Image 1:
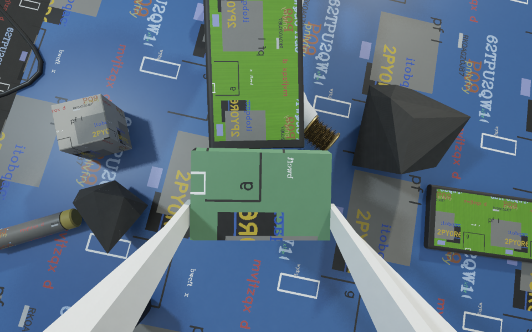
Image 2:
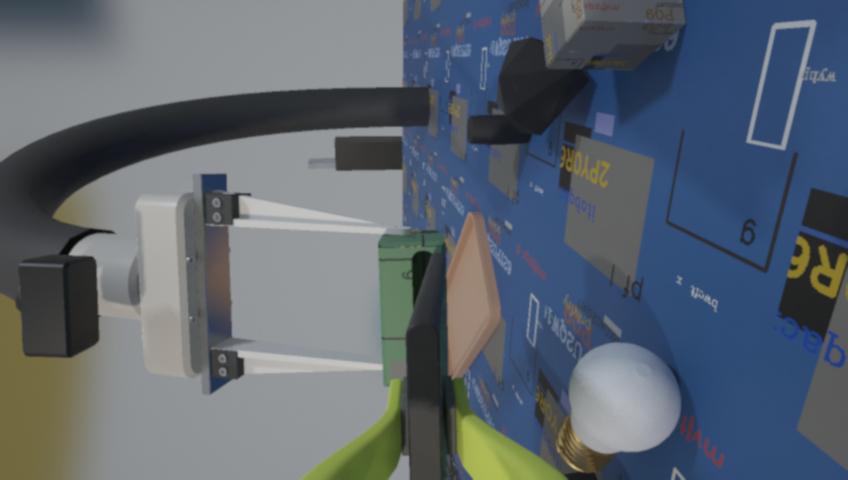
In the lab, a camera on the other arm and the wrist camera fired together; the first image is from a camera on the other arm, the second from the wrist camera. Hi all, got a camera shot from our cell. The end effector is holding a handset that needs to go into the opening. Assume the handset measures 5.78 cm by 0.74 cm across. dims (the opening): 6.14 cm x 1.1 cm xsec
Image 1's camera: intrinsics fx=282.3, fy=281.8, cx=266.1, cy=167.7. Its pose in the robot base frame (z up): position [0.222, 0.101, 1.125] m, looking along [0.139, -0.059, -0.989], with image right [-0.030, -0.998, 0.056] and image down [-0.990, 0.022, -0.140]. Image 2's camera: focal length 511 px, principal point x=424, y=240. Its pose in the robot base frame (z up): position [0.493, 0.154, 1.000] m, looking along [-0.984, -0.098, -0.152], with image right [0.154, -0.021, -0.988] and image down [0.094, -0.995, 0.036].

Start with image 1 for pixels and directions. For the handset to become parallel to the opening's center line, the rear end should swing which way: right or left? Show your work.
Tip at x=257, y=148
50 mm back along its center line: x=254, y=64
If it were straight, that would be at x=258, y=66
The difference has a component of 3.8 px left
At about 1.66 px/mm, that's 3.8 / 1.66 = 2.3 mm
Its rear end leans asin(2.3 / 50) = 3° that way, so its tip points right
Final answer: Right

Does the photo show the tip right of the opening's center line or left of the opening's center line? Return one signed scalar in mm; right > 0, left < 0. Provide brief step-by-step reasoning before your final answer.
Tip at x=257, y=148, opening at x=258, y=150
Gap along the axis ≈ 1.6 mm
Pushed straight in, it lands at x=257, y=151
Its miss has a component of 1.7 px left
Scale that way ≈ 1.68 px/mm
Offset = 1.7 / 1.68 = 1.0 mm
Final answer: -1.0

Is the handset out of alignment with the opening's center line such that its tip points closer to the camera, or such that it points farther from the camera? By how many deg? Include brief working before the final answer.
Tip at x=257, y=148
50 mm back along its center line: x=254, y=64
If it were straight, that would be at x=258, y=66
The difference has a component of 1.7 px closer to the camera
At about 0.59 px/mm, that's 1.7 / 0.59 = 2.9 mm
Its rear end leans asin(2.9 / 50) = 3° that way, so its tip points farther from the camera
Final answer: Farther, 3°

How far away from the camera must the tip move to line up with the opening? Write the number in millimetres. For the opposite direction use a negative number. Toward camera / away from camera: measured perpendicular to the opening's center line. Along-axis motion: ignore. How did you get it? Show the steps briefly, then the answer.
Image 1: tip at x=257, y=148, opening at x=258, y=150
Image 2: tip at x=439, y=312, opening at x=424, y=313
Let g be the gap along the axis, d the offset away from image 1's camera, and s the offset to the right in image 1
s ≈ -1.0 mm
In image 1 it looks 1.2 mm out along the axis: 1.0 g - 0.05 d = 1.2
In image 2 it looks 7.2 mm across the axis (right is positive): 1.0 d - 0.02 s = 7.2
Solving: g = 1.6 mm, d = 7.2 mm
Final answer: -7.2

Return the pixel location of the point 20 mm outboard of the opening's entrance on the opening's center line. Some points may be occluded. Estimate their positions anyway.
x=259, y=116

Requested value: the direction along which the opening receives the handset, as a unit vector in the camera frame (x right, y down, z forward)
[-0.02, 1.00, 0.01]

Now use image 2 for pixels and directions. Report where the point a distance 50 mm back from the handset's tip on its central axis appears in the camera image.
x=436, y=343

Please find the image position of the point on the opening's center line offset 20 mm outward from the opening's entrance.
x=424, y=326

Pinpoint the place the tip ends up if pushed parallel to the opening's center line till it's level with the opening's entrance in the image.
x=439, y=311
